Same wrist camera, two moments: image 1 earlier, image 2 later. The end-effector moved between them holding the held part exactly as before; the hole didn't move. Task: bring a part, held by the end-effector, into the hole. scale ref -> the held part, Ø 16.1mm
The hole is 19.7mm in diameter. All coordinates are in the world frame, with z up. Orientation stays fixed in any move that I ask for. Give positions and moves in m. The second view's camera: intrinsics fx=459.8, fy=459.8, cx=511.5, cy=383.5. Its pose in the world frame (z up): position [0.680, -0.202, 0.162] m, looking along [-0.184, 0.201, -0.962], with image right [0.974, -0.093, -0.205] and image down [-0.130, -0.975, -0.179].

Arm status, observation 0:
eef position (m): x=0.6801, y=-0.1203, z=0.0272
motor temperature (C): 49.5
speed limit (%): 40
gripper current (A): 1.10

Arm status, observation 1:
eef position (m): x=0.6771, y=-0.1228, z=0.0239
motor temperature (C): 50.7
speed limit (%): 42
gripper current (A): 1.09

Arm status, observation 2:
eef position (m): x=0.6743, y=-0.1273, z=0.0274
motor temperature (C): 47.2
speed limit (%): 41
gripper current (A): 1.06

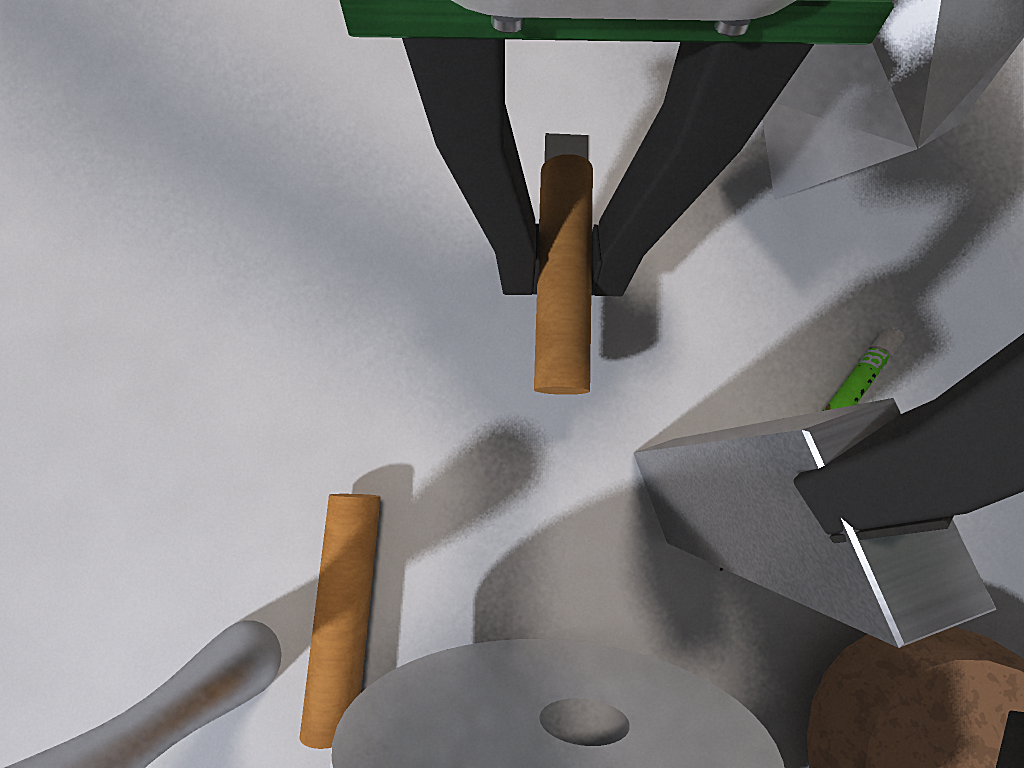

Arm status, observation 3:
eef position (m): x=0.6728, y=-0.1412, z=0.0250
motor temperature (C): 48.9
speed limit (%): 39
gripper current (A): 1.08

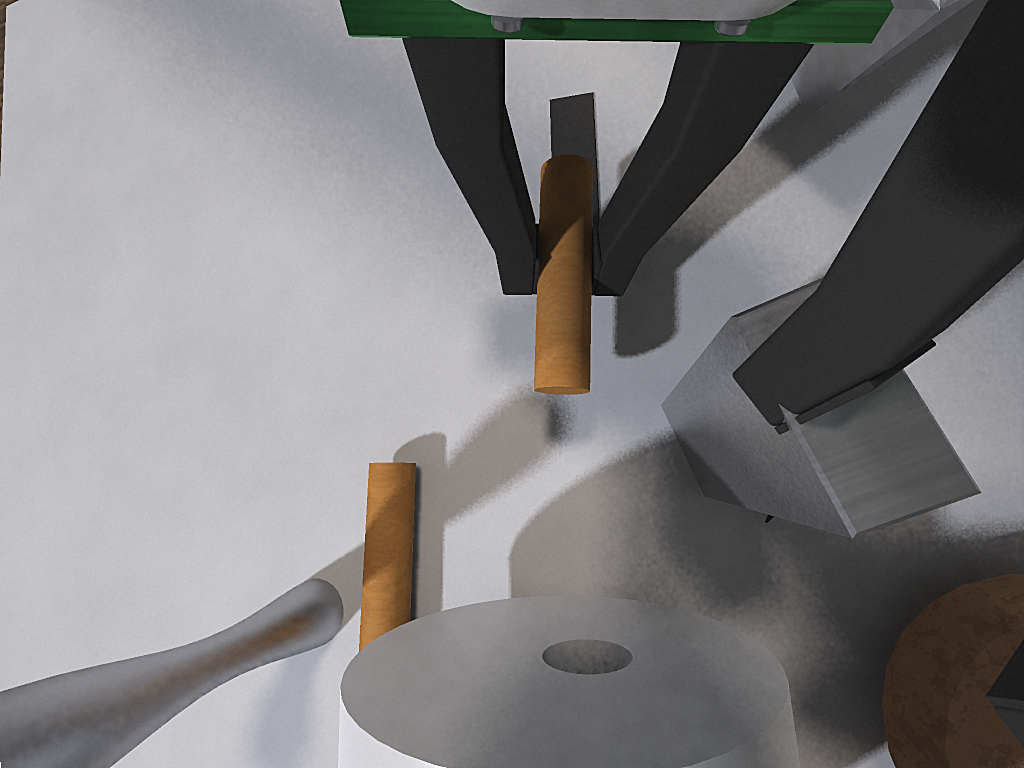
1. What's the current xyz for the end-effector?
x=0.6728, y=-0.1412, z=0.0250
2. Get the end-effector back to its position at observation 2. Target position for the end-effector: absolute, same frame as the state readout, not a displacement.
x=0.6743, y=-0.1273, z=0.0274
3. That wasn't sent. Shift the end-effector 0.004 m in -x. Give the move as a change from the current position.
x=-0.0040, y=0.0000, z=0.0000
